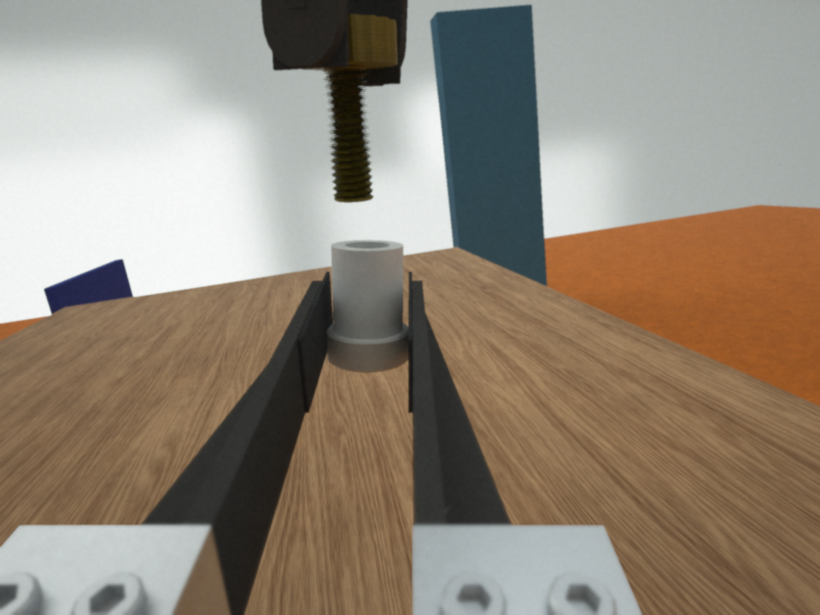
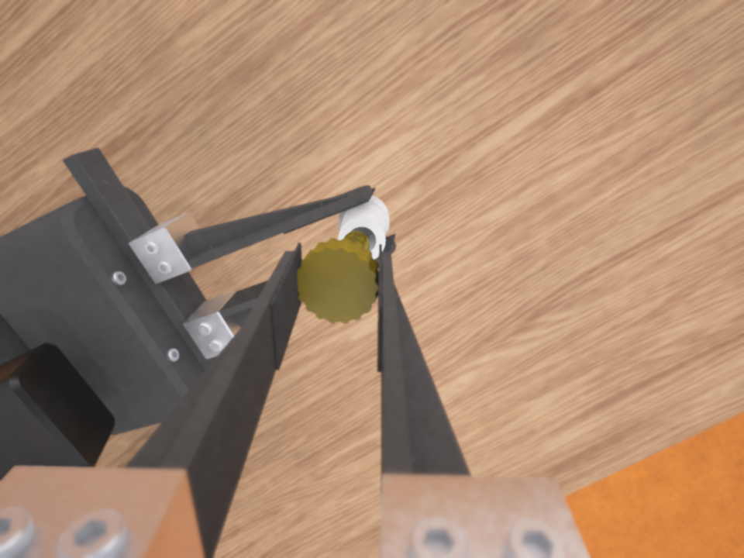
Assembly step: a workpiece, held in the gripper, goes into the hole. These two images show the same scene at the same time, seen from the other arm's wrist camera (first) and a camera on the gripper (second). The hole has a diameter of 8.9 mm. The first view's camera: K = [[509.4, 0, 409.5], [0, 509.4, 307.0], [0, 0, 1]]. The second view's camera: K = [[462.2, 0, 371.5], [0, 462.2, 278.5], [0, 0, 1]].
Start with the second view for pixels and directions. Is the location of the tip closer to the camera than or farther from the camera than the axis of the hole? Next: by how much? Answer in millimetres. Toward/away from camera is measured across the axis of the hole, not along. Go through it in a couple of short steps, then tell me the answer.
The second view: tip at (356, 243), hole at (361, 240)
The first view: tip at (353, 199), hole at (367, 244)
Let g be the gap along the axis, d the offset away from the second view's camera, and s the offset to the right in the second view
s ≈ -1.5 mm
In the second view it looks 0.9 mm out along the axis: 0.33 g + 0.94 d + 0.01 s = 0.9
In the first view it looks 8.8 mm out along the axis: 0.99 g - 0.09 d + 0.12 s = 8.8
Solving: g = 8.9 mm, d = -2.1 mm
So: Closer, 2.1 mm

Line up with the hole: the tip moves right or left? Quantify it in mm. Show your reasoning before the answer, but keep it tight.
Tip at (356, 243), hole at (361, 240)
Gap along the axis ≈ 8.9 mm
Pushed straight in, it lands at (357, 233)
Its miss has a component of 4.8 px left
Scale that way ≈ 3.28 px/mm
Offset = 4.8 / 3.28 = 1.5 mm
So: Right, 1.5 mm

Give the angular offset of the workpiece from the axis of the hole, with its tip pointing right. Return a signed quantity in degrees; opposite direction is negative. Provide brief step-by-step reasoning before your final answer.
Tip at (356, 243)
30 mm back along its center line: (336, 286)
If it were straight, that would be at (350, 287)
The difference has a component of 13.8 px left
At about 4.41 px/mm, that's 13.8 / 4.41 = 3.1 mm
Its back end leans asin(3.1 / 30) = 6° that way, so its tip points right
So: +6
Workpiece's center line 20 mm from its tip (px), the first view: (345, 87)
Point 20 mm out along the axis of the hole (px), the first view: (366, 139)
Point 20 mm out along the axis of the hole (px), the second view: (359, 265)
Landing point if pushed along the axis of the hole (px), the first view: (354, 244)

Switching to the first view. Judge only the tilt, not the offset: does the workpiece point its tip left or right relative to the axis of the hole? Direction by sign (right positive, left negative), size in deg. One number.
+3

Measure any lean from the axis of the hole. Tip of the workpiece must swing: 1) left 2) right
1
